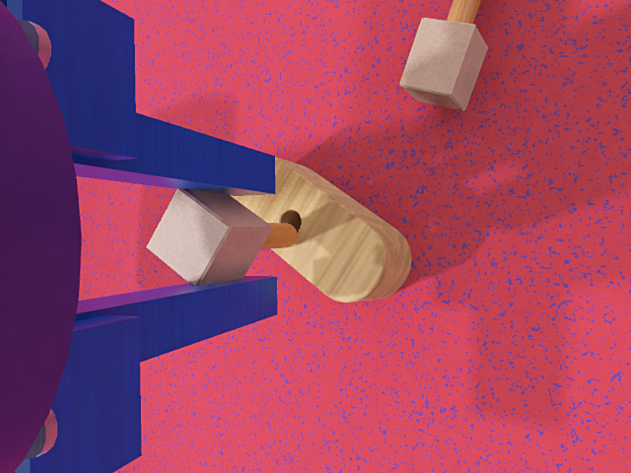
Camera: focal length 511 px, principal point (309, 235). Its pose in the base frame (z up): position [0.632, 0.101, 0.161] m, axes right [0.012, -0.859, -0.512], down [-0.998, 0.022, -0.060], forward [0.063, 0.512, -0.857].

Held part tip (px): (285, 235)
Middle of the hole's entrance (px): (290, 222)
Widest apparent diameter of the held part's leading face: 25 px
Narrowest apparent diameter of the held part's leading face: 22 px
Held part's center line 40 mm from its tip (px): (209, 236)
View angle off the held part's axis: 25 degrees
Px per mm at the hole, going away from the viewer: 2.8
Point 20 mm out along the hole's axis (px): (248, 215)
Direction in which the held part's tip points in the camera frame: [0.38, -0.01, 0.93]
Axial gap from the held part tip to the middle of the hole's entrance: 0.002 m
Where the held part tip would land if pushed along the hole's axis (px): (290, 235)
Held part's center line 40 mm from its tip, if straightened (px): (187, 224)

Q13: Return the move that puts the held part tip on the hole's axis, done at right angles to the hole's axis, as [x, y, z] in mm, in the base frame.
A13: [4.1, 0.0, 0.0]

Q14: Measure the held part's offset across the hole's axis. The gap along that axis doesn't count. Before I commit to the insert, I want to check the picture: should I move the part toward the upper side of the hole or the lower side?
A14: Move it toward the upper side in the picture.

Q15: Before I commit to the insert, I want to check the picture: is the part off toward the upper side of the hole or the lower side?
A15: It's off toward the lower side in the picture.

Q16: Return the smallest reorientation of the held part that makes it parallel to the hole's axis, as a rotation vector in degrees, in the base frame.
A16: [-9, 4, 0]

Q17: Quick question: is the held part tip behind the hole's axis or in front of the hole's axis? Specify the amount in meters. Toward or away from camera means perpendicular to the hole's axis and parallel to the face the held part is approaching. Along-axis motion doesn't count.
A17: In front, 0.001 m

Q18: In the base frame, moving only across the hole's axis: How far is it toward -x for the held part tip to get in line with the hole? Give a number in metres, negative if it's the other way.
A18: -0.004

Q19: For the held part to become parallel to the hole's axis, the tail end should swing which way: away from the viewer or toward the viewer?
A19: Away

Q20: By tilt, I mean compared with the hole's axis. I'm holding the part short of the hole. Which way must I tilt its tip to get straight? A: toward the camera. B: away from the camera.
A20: A
